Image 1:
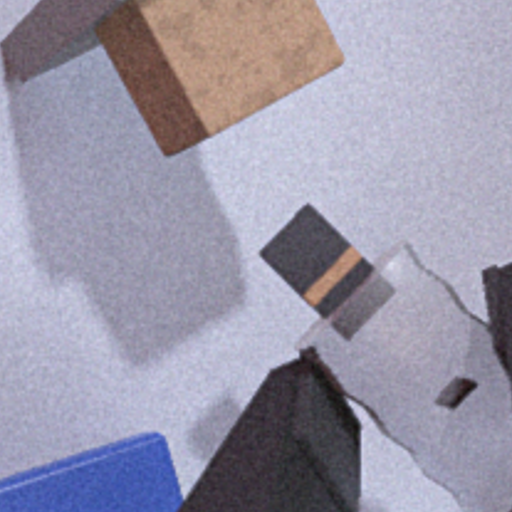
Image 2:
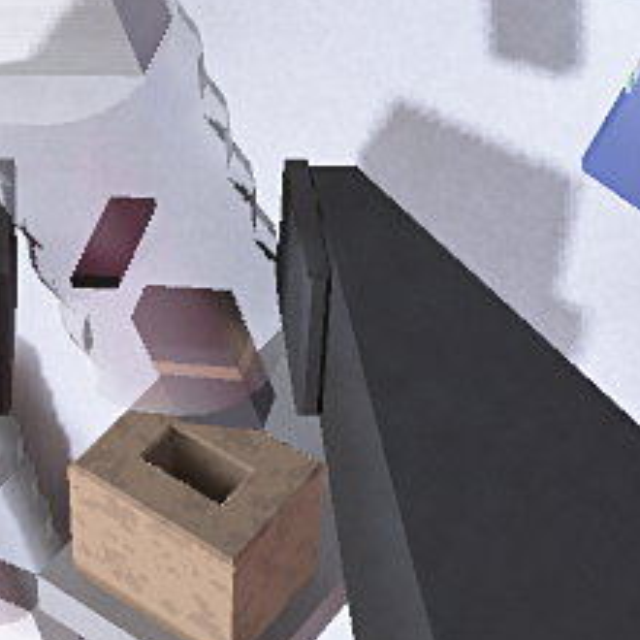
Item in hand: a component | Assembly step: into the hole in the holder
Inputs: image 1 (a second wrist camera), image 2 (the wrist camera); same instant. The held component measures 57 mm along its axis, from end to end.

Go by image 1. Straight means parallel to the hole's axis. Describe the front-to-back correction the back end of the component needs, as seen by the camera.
Leaning away from the camera
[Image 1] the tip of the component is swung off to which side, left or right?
left
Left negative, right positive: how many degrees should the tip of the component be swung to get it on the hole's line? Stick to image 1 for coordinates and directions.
17°
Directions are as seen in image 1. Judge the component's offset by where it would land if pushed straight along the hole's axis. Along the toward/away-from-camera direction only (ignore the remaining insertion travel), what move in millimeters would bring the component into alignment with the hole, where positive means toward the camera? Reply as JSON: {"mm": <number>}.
{"mm": -3.3}
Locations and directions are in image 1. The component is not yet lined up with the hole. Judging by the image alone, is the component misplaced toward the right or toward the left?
Toward the left
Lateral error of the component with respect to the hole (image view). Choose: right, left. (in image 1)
Left
